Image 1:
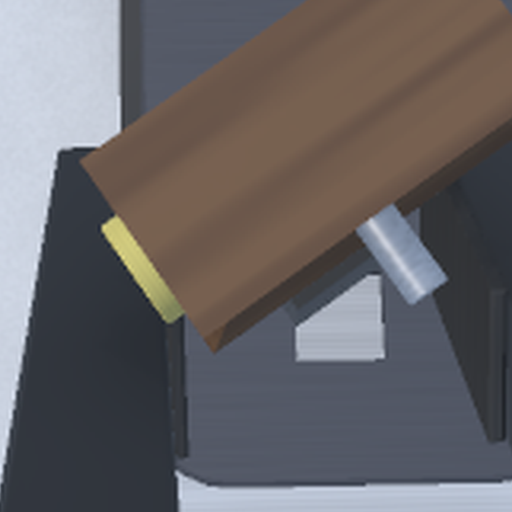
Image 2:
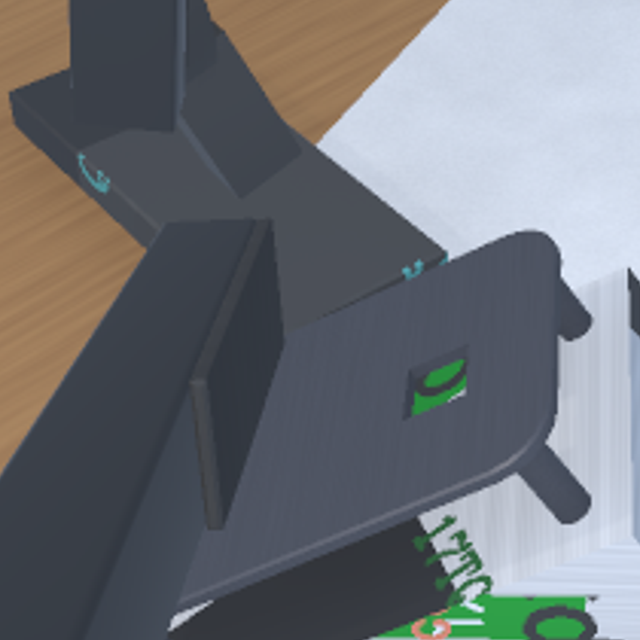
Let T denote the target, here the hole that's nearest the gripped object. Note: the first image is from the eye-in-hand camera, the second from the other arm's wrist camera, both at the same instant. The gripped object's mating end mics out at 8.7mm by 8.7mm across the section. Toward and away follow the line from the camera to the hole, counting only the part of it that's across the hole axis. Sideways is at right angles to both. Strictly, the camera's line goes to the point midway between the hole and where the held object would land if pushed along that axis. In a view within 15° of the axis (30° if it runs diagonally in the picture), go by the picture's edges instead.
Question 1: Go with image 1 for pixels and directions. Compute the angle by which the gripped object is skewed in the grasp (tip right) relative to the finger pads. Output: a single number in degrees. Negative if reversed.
+4

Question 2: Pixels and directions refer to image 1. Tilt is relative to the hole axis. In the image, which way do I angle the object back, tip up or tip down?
Tip down

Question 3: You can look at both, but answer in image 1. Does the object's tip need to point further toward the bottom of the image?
Yes

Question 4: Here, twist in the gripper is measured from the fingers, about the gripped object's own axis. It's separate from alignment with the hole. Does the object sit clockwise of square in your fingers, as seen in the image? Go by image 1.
No

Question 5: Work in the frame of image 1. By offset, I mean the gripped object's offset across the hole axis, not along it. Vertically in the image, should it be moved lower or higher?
Higher

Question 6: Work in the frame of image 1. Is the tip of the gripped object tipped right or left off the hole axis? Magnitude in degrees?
Right, 3°

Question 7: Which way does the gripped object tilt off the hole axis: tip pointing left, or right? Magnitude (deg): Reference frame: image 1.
Right, 3°

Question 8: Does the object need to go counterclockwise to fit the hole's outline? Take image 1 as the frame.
No
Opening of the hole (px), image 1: x=339, y=315
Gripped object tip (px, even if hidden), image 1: x=308, y=252
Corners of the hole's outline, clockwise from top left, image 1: x=293, y=272, x=381, y=270, x=386, y=358, x=296, y=360
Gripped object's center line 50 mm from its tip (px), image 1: x=317, y=157
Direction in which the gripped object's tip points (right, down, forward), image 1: [0.05, 0.20, 0.98]
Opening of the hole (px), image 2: x=436, y=381
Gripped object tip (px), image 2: x=256, y=162
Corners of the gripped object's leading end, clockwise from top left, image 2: x=212, y=170, x=271, y=126, x=301, y=153, x=241, y=199
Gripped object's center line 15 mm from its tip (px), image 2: x=190, y=63
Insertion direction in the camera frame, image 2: [0.49, 0.70, 0.53]
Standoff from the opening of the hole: 43 mm
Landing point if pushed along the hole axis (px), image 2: x=464, y=403
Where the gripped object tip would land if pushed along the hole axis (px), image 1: x=279, y=361
